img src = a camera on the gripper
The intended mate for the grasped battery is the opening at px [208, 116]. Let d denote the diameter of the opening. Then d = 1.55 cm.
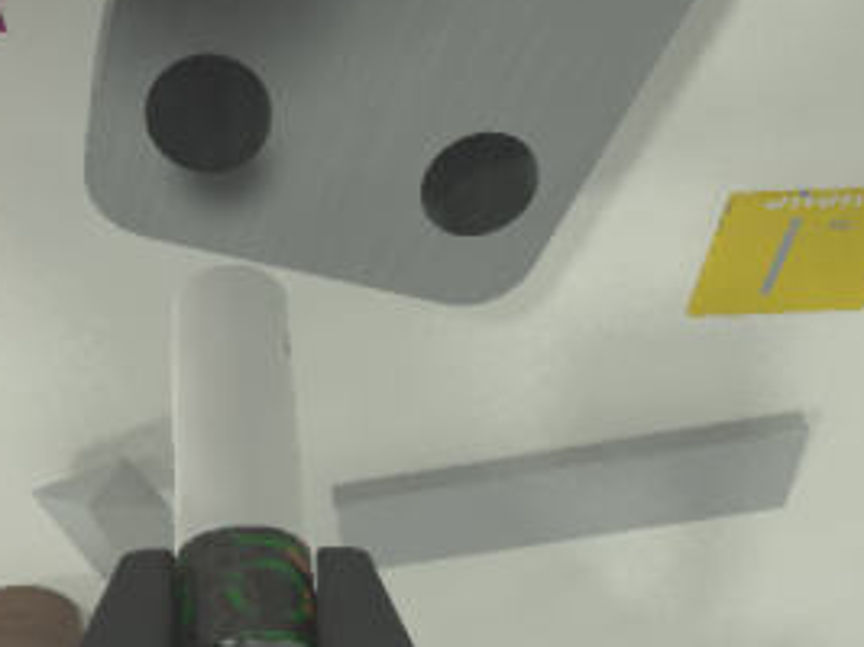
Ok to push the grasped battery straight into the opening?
Not yet. Swing the grasped battery's tail end 6.6° toward the viewer, pivoting on its tip. Shift the grasped battery 1.7 mm to the left and 16.4 mm toward the viewer. Then guide it straight in.
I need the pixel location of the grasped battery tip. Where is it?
(230, 305)
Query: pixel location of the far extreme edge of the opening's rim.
(211, 173)
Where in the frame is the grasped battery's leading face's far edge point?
(232, 345)
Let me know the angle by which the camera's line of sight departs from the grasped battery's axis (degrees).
45.0°
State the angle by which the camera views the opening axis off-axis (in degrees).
28.8°
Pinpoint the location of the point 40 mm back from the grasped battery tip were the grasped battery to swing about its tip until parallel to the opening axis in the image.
(244, 560)
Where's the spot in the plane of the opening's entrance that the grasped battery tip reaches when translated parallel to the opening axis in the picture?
(227, 230)
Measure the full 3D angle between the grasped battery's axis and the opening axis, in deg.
6.6°
